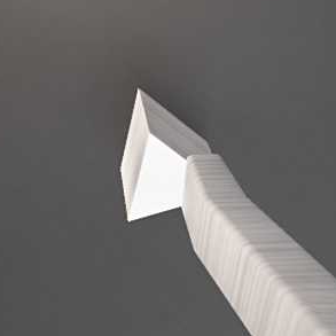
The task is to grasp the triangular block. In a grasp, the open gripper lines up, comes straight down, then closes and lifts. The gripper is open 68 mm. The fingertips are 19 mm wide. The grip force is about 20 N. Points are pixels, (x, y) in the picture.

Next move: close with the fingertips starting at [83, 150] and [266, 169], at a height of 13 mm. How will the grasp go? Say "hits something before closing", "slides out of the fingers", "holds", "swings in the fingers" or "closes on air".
holds
